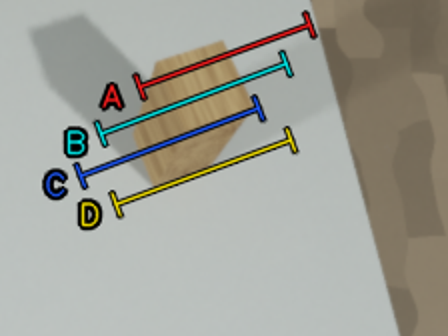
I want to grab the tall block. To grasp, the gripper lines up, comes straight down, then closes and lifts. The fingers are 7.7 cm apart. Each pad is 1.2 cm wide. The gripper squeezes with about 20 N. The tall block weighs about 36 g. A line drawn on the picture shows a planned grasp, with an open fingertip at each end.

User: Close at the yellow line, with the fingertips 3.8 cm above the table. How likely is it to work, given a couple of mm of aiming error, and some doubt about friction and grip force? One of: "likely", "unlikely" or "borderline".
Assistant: unlikely
